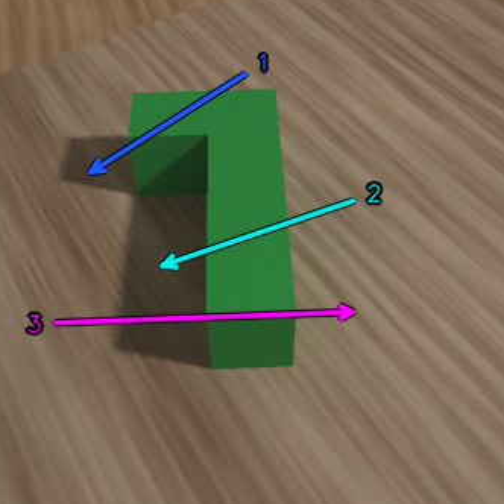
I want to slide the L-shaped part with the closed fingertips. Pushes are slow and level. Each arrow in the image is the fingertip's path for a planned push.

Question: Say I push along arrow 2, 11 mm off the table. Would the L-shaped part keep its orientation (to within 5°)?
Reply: No
